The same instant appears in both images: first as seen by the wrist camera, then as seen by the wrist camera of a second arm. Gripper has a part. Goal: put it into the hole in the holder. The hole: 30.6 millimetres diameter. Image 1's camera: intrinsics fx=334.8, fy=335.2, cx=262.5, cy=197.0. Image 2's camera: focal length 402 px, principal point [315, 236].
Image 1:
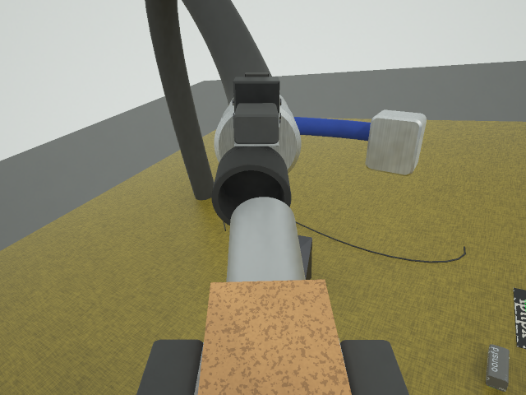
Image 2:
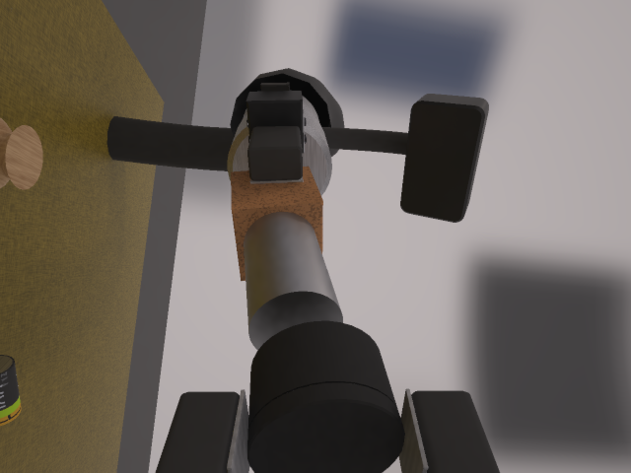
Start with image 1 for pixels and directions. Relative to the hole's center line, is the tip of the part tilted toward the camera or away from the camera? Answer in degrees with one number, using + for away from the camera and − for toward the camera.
-4
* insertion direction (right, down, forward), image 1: [-0.01, -0.53, 0.85]
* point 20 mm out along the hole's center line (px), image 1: [250, 226]
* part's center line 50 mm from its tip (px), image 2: [279, 236]
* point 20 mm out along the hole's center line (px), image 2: [310, 318]
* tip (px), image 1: [262, 223]
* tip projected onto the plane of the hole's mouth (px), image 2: [299, 357]
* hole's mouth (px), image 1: [251, 200]
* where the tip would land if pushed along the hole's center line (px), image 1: [262, 208]
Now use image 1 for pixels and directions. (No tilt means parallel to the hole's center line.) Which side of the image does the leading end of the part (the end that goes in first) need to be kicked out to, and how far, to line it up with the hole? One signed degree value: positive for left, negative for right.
-2°
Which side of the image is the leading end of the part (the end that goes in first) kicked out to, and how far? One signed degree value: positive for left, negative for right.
2°
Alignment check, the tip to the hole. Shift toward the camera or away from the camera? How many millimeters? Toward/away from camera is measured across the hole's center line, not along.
toward, 4.6 mm
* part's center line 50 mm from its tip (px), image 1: [268, 326]
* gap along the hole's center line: 11.2 mm
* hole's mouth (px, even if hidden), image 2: [316, 368]
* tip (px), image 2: [296, 327]
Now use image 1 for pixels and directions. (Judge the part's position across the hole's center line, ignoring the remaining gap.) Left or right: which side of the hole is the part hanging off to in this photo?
right
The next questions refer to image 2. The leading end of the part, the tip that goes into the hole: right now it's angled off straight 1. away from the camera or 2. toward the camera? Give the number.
1
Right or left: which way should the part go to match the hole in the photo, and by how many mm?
Right, 4.4 mm
